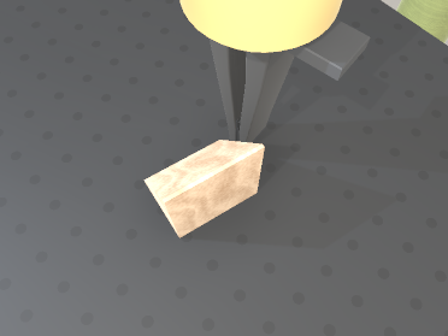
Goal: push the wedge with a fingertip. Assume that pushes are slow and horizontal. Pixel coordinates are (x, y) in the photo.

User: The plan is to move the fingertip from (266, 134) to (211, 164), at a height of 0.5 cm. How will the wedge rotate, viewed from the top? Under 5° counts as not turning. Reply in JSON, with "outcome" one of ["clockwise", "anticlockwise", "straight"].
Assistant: {"outcome": "anticlockwise"}
